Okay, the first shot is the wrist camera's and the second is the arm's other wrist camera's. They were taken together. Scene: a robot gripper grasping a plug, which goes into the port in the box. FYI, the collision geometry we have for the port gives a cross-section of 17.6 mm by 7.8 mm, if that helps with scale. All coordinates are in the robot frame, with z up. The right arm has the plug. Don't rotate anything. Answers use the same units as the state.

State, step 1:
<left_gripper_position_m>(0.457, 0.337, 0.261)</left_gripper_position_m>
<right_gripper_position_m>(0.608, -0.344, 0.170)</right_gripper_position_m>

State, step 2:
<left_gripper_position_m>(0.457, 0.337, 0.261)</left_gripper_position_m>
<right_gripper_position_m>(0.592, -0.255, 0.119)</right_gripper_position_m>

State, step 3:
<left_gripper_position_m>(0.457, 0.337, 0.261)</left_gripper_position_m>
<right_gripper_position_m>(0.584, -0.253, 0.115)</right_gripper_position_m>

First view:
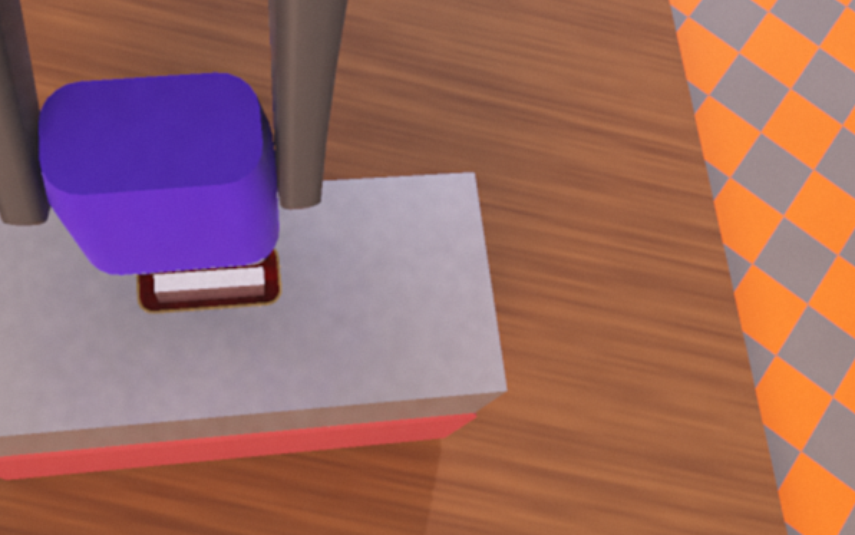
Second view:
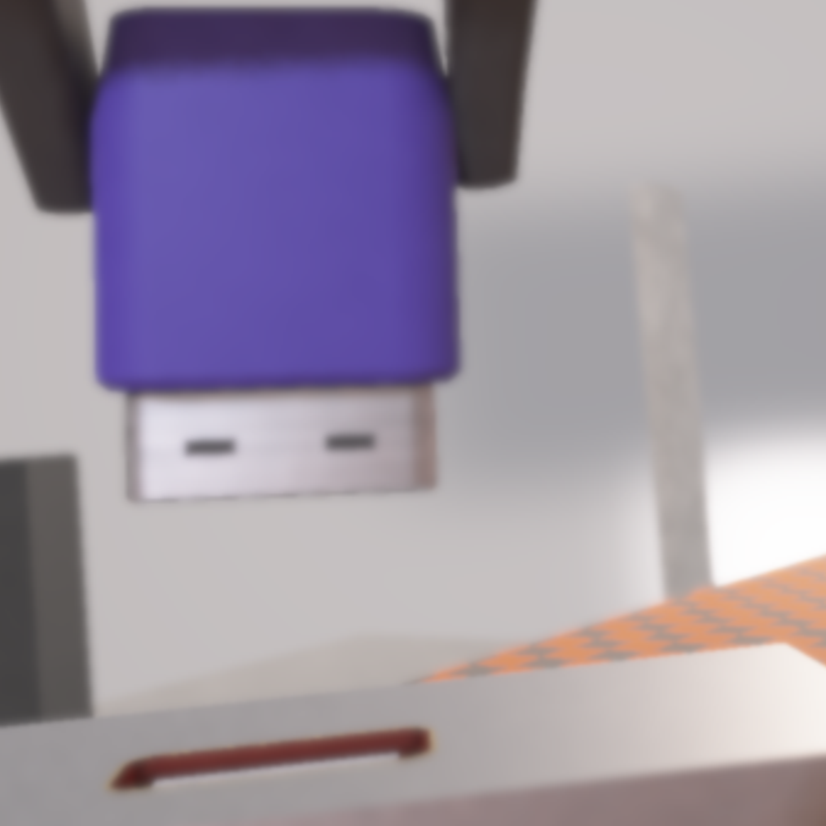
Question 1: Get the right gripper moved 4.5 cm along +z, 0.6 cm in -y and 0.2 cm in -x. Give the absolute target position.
(0.582, -0.259, 0.160)

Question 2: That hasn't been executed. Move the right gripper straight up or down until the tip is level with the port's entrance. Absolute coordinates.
(0.584, -0.253, 0.100)
